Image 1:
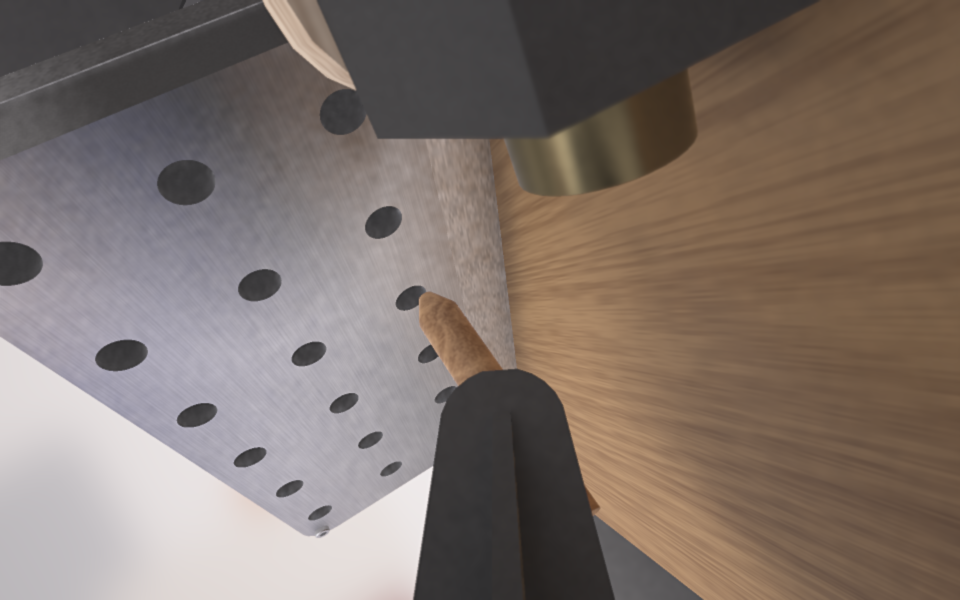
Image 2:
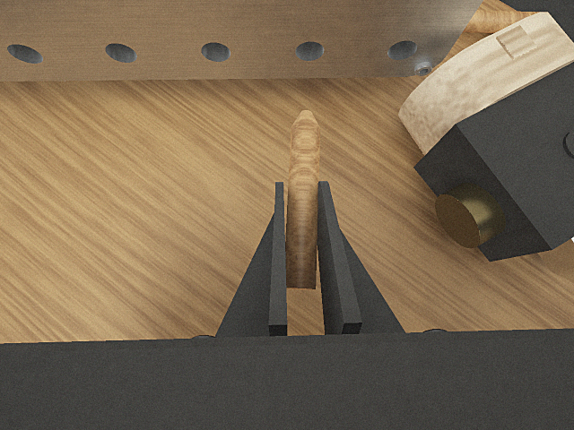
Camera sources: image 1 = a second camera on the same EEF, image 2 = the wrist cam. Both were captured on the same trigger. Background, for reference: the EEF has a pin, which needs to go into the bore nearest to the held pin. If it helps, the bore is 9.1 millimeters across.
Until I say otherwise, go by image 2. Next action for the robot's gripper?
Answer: Tilt the pin's tail end 4 degrees right, pivoting on its tip. Move the pin 1.8 mm right and 1.6 mm away from the camera. Then slide it straight in.
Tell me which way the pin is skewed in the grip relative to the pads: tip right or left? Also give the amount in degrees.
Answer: right, 4 degrees
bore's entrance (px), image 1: (383, 222)
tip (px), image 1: (426, 297)
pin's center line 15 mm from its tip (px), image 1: (463, 352)
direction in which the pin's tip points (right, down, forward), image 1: [-0.52, -0.70, 0.49]
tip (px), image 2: (306, 112)
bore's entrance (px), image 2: (309, 51)
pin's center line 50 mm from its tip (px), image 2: (299, 283)
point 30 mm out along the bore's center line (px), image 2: (313, 139)
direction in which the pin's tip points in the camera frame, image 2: [0.05, -0.97, 0.24]
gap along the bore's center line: 22.2 mm
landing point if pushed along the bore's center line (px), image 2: (303, 48)
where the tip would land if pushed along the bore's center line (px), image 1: (380, 231)
